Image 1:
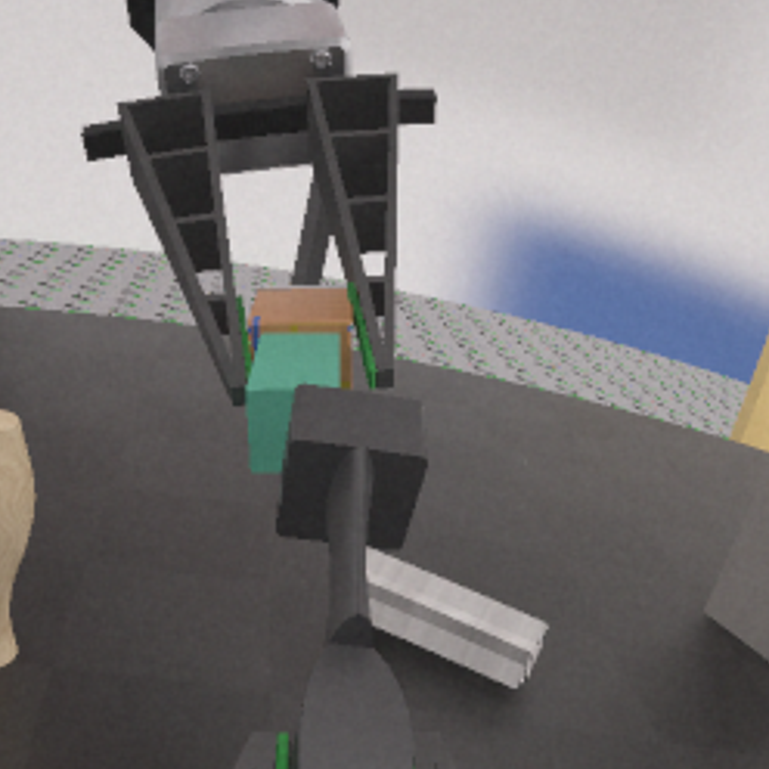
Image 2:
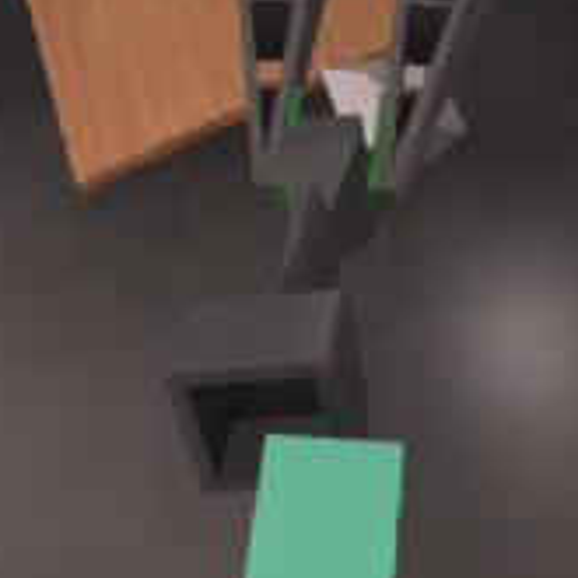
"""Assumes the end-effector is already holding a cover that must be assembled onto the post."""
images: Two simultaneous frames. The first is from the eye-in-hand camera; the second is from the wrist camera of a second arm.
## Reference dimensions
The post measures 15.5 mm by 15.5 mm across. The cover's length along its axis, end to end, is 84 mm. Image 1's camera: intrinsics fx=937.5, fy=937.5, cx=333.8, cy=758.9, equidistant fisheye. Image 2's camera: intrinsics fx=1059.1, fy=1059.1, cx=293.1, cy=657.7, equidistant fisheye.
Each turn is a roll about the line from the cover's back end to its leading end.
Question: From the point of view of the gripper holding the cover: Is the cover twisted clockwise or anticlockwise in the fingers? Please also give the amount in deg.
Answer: 10 deg clockwise
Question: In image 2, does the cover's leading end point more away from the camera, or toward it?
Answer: Toward
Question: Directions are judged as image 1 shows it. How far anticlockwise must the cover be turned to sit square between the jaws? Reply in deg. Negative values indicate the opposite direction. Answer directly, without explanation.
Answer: +10
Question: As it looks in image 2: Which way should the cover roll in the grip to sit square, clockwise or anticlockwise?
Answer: Clockwise
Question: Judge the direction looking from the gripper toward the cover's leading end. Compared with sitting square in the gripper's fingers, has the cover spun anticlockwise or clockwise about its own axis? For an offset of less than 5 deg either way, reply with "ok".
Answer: Clockwise
